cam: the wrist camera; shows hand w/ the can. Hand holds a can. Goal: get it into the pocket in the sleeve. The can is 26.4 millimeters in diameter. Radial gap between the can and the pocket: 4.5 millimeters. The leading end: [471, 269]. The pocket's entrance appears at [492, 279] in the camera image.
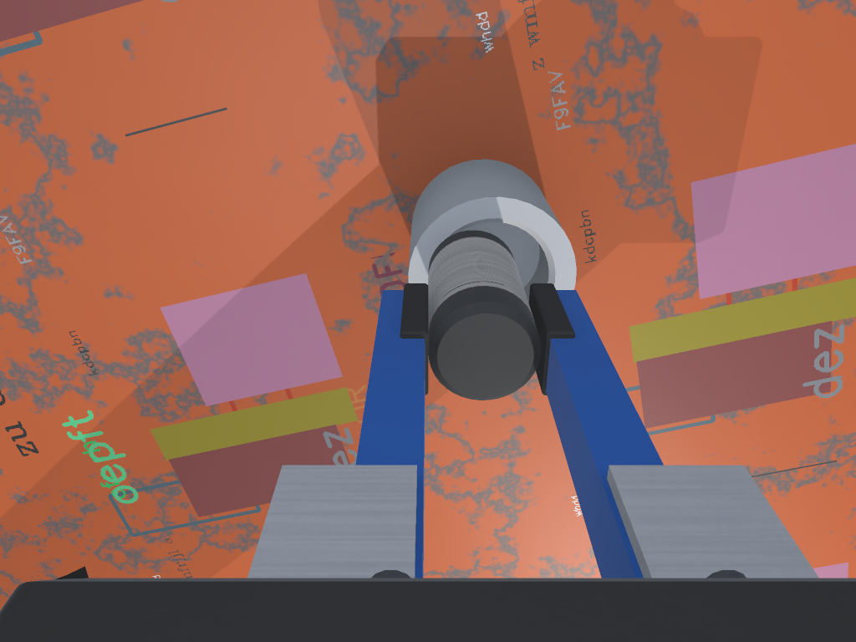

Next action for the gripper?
Move the can 5.6 mm right and 4.6 mm to the far side. Then push it straight in.
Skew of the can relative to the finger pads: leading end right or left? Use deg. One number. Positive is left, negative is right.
0
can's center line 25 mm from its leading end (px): [476, 303]
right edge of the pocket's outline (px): [549, 267]
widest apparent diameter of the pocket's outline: 115 px
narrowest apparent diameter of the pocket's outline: 105 px
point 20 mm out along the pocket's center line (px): [498, 306]
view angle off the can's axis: 22 degrees
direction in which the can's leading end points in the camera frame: [0.00, -0.44, 0.90]
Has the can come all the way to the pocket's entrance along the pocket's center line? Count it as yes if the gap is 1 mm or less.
yes
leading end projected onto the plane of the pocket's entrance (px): [471, 269]
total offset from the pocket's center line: 7.2 mm
